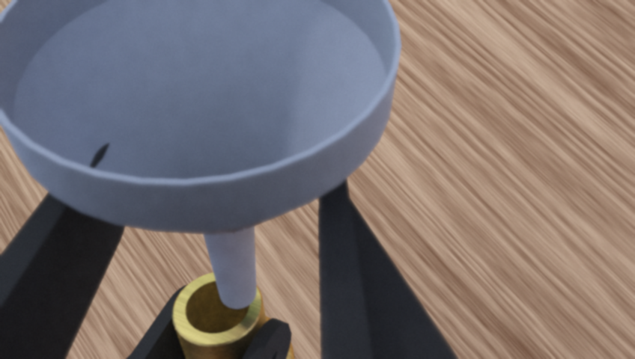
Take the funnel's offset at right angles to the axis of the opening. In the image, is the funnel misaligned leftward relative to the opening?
No
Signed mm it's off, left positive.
-5.9 mm
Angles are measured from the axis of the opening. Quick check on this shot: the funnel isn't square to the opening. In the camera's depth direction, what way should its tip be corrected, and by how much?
Toward the camera, 9°
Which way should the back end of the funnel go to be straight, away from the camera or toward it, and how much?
Away from the camera, 9 degrees.
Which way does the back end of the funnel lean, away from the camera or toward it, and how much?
Toward the camera, 9 degrees.
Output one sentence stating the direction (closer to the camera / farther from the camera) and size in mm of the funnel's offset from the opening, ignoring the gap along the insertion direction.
The funnel is 2.1 mm closer to the camera.
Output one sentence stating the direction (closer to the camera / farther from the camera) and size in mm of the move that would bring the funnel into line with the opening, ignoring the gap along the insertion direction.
Move it 2.1 mm farther from the camera.
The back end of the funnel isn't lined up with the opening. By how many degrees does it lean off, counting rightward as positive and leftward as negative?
+2°
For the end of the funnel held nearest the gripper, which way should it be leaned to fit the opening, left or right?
left
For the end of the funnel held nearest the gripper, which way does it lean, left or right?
right
